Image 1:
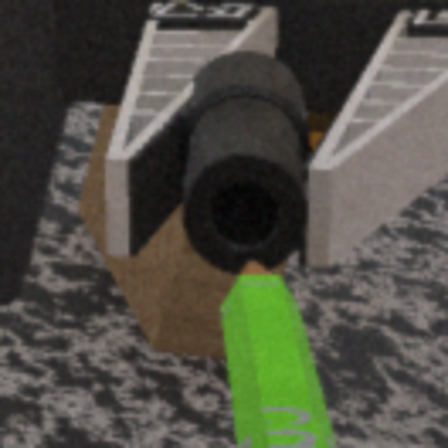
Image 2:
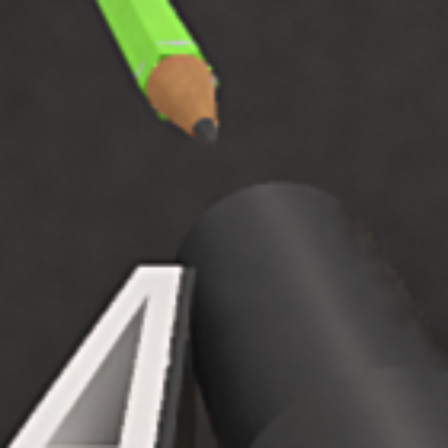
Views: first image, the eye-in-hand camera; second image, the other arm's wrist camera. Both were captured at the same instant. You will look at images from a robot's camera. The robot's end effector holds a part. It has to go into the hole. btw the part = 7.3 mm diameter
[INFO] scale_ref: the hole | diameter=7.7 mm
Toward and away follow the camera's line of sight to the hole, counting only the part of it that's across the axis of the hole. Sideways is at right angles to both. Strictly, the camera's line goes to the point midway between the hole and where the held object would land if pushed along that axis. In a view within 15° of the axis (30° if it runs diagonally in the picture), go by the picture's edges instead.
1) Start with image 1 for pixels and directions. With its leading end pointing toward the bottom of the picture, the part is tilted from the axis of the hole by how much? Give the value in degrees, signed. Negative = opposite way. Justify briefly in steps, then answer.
Leading end at (251, 262)
50 mm back along its center line: (282, 423)
If it were straight, that would be at (254, 443)
The difference has a component of 19.8 px toward the top of the picture
At about 12.16 px/mm, that's 19.8 / 12.16 = 1.6 mm
Its back end leans asin(1.6 / 50) = 2° that way, so its leading end points toward the bottom of the picture
=> 2
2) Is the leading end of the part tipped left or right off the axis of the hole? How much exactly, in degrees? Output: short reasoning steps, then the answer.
Leading end at (251, 262)
50 mm back along its center line: (282, 423)
If it were straight, that would be at (254, 443)
The difference has a component of 27.9 px right
At about 12.99 px/mm, that's 27.9 / 12.99 = 2.1 mm
Its back end leans asin(2.1 / 50) = 2° that way, so its leading end points left
=> 2 degrees left
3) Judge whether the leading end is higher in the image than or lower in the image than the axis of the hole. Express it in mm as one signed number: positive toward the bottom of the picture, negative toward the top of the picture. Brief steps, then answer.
Leading end at (251, 262), hole at (245, 215)
Gap along the axis ≈ 26.2 mm
Pushed straight in, it lands at (249, 200)
Its miss has a component of 14.9 px toward the top of the picture
Scale that way ≈ 8.33 px/mm
Offset = 14.9 / 8.33 = 1.8 mm
=> -1.8
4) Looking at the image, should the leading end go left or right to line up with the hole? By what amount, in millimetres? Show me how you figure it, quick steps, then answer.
Leading end at (251, 262), hole at (245, 215)
Gap along the axis ≈ 26.2 mm
Pushed straight in, it lands at (249, 200)
Its miss has a component of 4.6 px right
Scale that way ≈ 8.6 px/mm
Offset = 4.6 / 8.6 = 0.5 mm
=> 0.5 mm left
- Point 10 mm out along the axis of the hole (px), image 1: (245, 237)
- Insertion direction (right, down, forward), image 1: [0.00, -0.27, 0.96]
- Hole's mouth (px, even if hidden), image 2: (274, 279)
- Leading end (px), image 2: (214, 145)
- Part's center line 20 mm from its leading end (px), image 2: (174, 76)
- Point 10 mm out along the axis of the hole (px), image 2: (251, 230)
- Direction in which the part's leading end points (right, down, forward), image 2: [0.23, 0.31, -0.92]
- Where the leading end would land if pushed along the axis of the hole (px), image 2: (267, 256)
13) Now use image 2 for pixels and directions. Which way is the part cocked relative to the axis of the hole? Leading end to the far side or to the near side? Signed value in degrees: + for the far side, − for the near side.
3
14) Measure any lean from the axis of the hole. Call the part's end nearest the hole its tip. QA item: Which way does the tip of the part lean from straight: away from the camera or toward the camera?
The tip leans 3° away from the camera.
